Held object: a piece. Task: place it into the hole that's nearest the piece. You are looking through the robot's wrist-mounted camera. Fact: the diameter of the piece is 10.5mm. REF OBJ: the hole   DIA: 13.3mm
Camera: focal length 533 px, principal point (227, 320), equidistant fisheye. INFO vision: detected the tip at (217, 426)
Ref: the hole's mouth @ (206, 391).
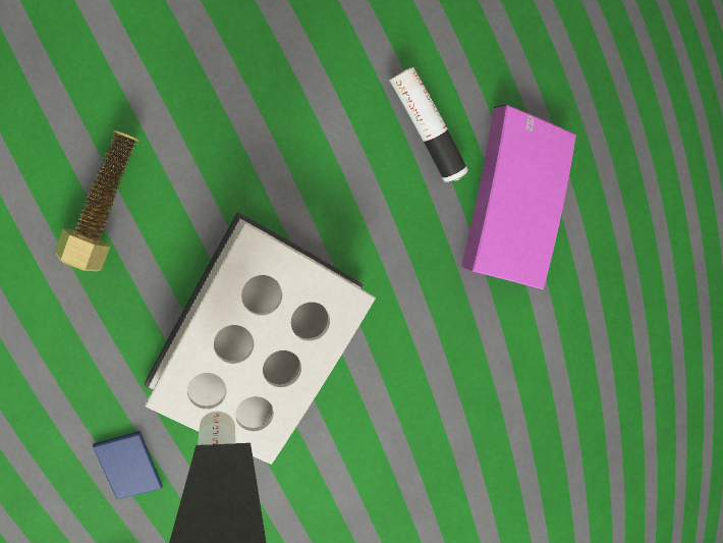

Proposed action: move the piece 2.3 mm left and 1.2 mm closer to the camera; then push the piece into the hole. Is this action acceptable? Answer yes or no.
No. Tilt the piece's back end 4° right and 3° closer to the camera, pivoting on its tip. Then make that move, and guide it straight in.
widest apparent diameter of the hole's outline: 39 px
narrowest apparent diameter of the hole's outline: 36 px
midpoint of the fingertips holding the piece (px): (225, 472)
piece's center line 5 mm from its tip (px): (217, 434)
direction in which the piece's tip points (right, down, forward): [0.00, -0.32, 0.95]
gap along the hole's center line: 24.5 mm
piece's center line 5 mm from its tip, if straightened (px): (218, 433)
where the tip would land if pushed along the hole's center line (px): (214, 393)
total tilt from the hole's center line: 5°
